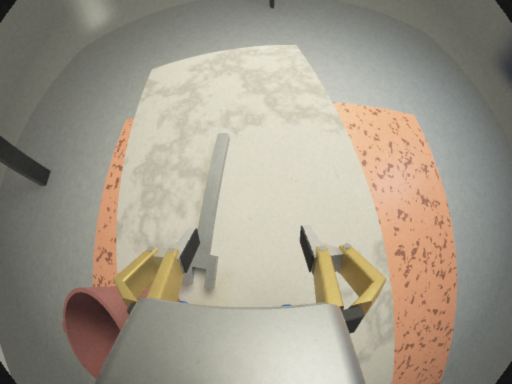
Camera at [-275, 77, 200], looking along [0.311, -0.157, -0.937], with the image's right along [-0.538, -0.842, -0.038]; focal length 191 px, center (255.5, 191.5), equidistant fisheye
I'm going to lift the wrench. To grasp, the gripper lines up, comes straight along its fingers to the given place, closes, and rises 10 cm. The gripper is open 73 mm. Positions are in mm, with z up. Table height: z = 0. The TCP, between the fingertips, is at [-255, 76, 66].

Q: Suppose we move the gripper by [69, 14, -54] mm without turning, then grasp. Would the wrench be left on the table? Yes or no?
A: No
